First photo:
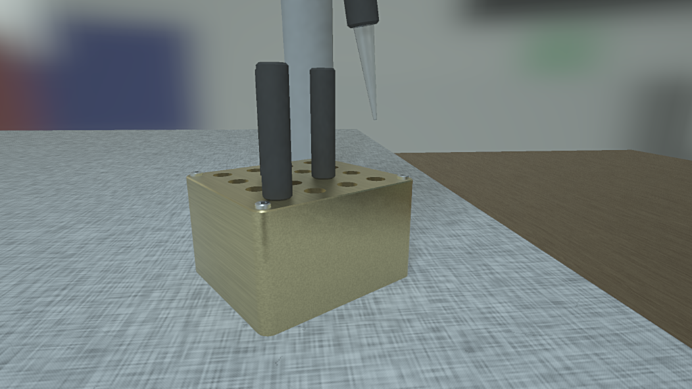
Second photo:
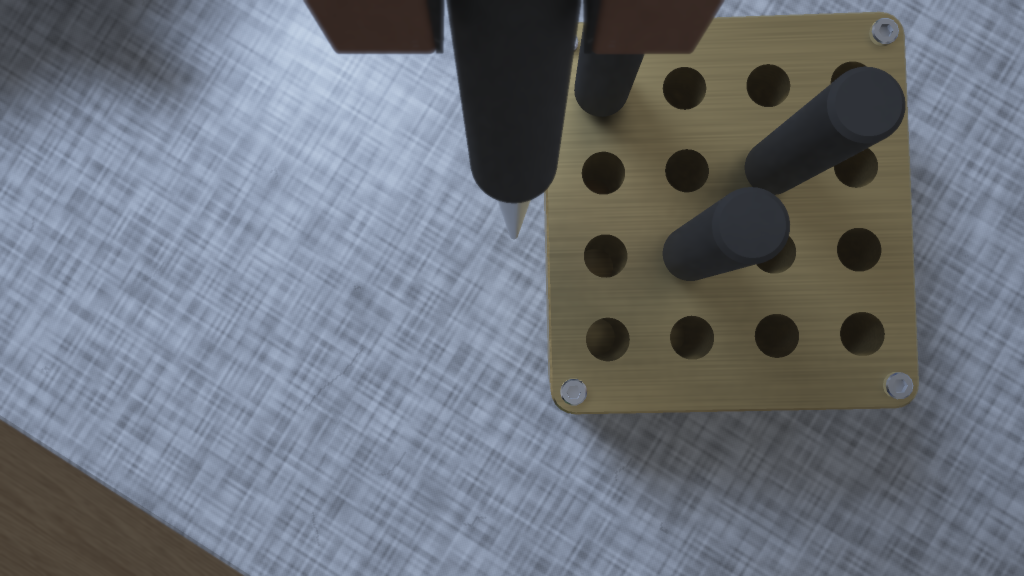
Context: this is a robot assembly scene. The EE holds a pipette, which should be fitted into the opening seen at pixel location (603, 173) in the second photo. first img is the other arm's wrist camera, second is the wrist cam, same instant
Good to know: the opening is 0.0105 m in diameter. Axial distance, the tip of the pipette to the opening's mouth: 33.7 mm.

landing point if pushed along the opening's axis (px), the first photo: (373, 193)
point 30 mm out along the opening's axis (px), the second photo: (615, 145)
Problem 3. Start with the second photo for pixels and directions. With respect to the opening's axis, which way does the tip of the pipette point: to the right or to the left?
left
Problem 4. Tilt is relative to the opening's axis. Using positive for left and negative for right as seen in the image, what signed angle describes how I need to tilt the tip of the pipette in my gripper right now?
-2°
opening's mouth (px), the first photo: (314, 190)
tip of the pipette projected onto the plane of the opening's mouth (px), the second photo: (518, 250)
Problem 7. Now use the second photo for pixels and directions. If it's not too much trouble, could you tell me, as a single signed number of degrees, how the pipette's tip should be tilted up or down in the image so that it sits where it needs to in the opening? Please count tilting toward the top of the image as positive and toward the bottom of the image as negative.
+10°
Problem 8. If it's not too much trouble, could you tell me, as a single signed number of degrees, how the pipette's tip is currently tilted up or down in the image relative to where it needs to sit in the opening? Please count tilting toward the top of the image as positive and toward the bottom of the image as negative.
-10°
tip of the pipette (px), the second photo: (513, 235)
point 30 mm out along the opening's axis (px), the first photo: (313, 126)
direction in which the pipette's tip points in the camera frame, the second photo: [0.00, 0.21, 0.98]
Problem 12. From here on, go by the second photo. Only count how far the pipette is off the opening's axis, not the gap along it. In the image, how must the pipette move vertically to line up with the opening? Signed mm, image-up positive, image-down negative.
+18.7 mm
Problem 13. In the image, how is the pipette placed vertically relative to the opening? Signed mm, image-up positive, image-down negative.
-18.7 mm
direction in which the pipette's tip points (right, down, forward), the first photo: [0.15, 0.93, 0.34]
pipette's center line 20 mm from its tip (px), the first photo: (369, 72)
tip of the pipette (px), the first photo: (375, 119)
